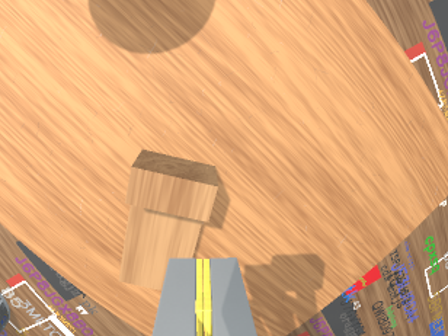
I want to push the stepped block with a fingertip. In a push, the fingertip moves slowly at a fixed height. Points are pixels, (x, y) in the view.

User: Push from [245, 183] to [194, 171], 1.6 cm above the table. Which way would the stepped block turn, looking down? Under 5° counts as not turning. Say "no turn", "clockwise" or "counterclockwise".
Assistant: counterclockwise
